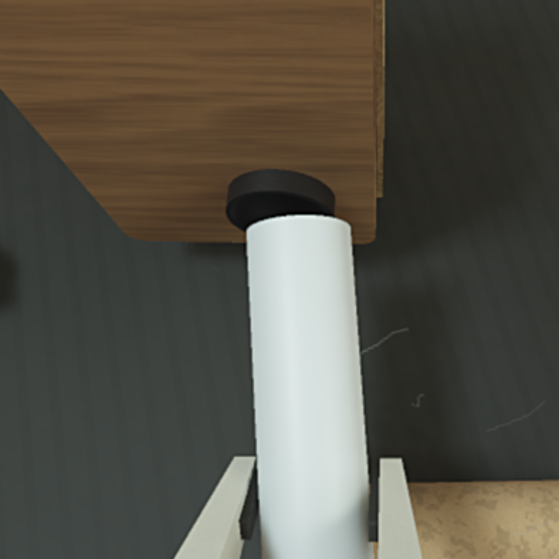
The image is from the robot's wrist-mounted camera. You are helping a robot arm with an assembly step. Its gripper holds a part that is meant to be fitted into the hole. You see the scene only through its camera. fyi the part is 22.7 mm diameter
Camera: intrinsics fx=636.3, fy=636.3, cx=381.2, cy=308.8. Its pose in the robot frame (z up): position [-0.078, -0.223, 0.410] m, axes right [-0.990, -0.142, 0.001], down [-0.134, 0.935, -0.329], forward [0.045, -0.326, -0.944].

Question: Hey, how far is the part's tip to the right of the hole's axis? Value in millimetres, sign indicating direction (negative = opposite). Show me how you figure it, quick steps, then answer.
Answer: Leading end at (299, 231), hole at (280, 217)
Gap along the axis ≈ 10.1 mm
Pushed straight in, it lands at (301, 191)
Its miss has a component of 19.1 px to the right
Scale that way ≈ 4.27 px/mm
Offset = 19.1 / 4.27 = 4.5 mm
So: 4.5
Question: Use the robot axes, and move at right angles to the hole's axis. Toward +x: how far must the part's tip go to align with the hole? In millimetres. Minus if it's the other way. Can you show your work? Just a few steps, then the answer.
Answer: Move to the right ≈ -4.5 mm, along [-0.98, -0.12, -0.17]
Move away from the viewer ≈ 14.2 mm, along [0.16, 0.02, -0.99]
x: -4.5 × -0.98 + 14.2 × 0.16 = 6.7 mm
So: 6.7
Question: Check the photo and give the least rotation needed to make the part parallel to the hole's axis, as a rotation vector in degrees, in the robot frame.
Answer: [11, 1, -5]
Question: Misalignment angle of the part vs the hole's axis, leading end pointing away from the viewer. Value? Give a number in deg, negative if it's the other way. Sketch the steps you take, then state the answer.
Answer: If it were straight, the part would be seen about 64° from end-on
It's seen about 74° from end-on
Its back end leans 74 - 64 = 10° away from the viewer, so its leading end points toward the viewer
So: -10
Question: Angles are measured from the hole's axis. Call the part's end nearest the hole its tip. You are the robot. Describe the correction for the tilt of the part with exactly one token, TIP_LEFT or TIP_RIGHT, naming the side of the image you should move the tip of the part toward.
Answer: TIP_RIGHT
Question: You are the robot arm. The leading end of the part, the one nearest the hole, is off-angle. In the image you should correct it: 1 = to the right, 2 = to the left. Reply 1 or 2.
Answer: 1
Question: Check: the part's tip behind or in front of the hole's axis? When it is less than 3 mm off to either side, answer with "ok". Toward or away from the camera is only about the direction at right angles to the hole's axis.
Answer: in front
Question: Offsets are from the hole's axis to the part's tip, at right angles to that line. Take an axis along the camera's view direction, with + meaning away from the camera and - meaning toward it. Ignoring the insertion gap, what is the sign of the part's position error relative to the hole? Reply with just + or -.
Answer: -
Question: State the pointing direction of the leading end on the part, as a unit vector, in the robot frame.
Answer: [0.21, -0.96, 0.18]
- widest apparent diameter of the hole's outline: 98 px
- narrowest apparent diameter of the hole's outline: 44 px
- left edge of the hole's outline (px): (230, 213)
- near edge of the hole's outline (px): (281, 193)
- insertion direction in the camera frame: [0.02, -0.94, 0.33]
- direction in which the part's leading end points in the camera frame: [-0.08, -0.99, 0.15]
